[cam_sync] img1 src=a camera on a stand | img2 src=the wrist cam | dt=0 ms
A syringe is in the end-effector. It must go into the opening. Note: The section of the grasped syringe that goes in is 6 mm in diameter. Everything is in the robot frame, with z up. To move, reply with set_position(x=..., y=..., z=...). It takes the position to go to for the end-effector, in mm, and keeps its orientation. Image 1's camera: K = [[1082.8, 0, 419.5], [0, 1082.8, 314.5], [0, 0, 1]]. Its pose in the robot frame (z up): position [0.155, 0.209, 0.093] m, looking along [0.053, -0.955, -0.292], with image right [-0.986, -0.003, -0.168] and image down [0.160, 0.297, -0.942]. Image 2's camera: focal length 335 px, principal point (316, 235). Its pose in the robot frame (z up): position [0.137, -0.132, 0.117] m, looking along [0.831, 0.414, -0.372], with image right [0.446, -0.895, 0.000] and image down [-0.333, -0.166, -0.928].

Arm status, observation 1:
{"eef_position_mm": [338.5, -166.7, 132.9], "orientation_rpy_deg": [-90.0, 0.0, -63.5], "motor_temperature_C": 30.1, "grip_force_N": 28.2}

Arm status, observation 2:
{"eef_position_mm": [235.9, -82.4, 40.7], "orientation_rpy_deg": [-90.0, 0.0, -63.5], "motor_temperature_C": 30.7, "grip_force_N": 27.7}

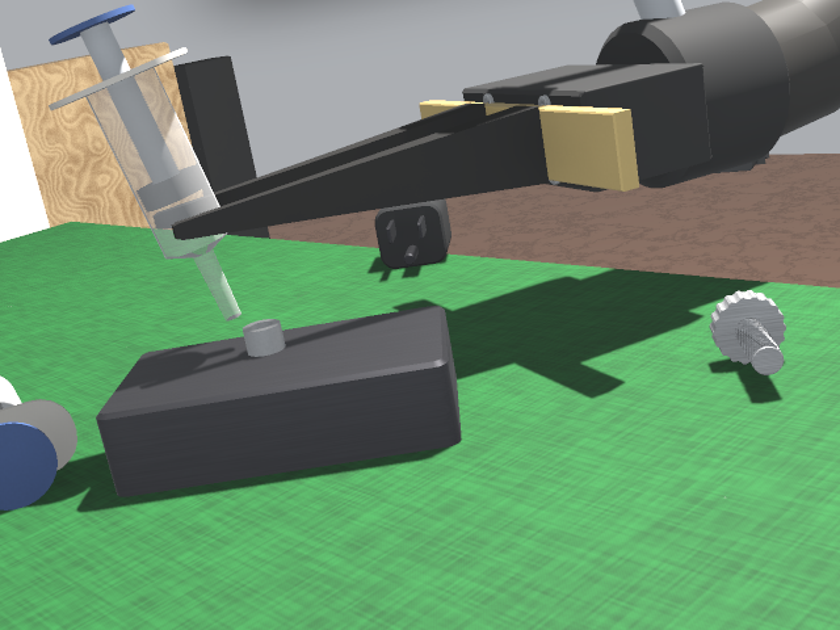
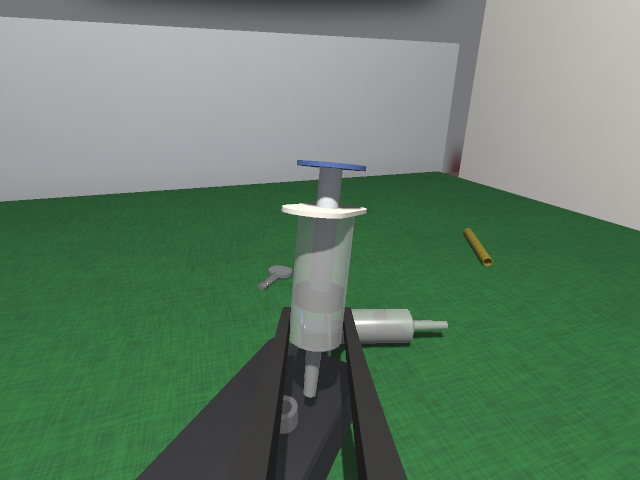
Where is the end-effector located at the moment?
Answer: [235.9, -82.4, 40.7]
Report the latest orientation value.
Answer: [-90.0, 0.0, -63.5]
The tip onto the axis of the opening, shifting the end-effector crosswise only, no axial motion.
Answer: set_position(x=227.3, y=-75.7, z=40.7)
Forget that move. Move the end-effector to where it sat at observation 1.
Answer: set_position(x=338.5, y=-166.7, z=132.9)
